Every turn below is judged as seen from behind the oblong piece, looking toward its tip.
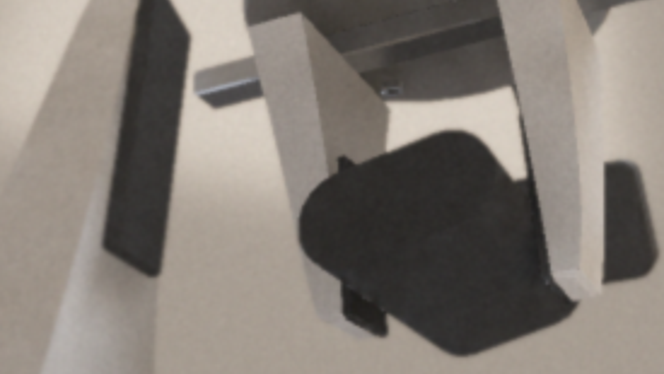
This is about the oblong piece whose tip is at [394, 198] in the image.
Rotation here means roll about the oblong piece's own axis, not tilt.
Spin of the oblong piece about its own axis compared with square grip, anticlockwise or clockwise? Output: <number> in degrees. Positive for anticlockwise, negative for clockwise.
-10

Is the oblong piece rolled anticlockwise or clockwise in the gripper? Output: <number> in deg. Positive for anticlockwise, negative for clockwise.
-10
